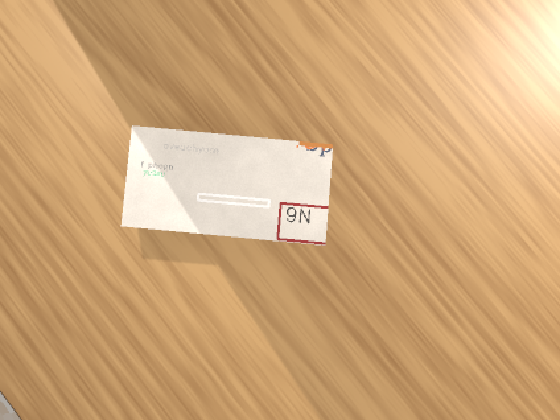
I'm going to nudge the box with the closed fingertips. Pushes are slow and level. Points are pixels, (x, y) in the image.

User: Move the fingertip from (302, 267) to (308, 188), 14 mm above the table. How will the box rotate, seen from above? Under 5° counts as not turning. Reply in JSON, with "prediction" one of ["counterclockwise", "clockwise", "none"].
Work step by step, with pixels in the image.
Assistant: In the image, it goes mostly up.
The center of mass is at (227, 183).
The push's line passes right of the center of mass.
Pushing up, right of the center of mass, turns it counterclockwise.
Answer: {"prediction": "counterclockwise"}
